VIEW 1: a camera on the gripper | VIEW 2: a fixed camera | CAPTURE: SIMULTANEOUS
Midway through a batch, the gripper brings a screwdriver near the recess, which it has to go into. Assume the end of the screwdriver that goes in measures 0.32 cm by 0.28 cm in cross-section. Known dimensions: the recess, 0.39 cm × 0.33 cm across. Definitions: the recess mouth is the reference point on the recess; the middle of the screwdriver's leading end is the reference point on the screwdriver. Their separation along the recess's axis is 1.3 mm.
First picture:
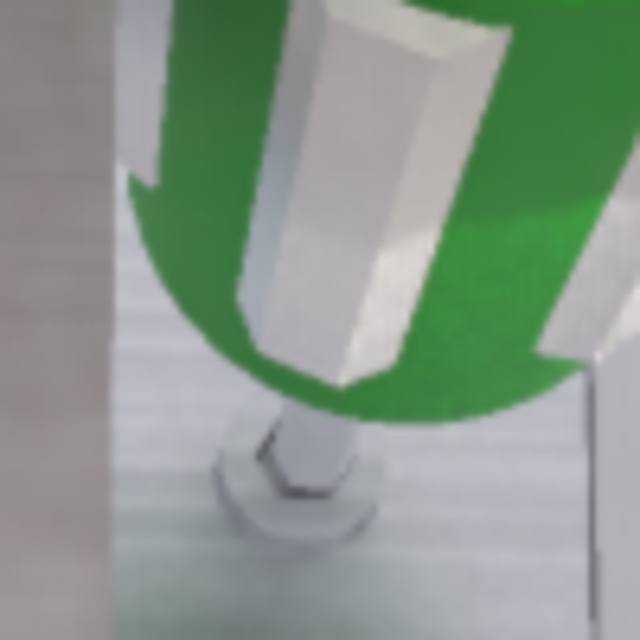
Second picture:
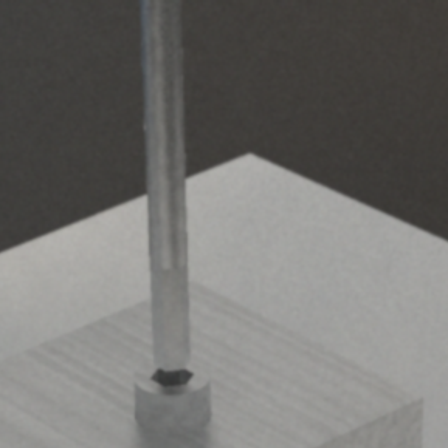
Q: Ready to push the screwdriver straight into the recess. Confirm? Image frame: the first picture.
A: Yes. It's lined up and straight, so slide it straight in.
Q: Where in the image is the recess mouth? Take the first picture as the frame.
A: (304,457)
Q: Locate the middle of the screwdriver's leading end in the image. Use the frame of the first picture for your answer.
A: (312,454)
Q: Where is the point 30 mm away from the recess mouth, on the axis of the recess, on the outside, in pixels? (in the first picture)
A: (363,258)
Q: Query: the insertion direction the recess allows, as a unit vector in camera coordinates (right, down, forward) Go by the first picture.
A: [0.08, 0.32, 0.94]
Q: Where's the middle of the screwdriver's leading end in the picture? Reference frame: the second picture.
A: (172,364)
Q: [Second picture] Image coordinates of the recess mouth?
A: (172,376)
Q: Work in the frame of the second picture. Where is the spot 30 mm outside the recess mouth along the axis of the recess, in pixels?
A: (161,54)
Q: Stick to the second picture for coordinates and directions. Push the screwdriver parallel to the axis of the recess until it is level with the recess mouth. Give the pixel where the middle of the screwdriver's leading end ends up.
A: (172,377)
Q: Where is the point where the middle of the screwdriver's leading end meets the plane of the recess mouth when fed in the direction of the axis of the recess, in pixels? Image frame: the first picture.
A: (310,461)
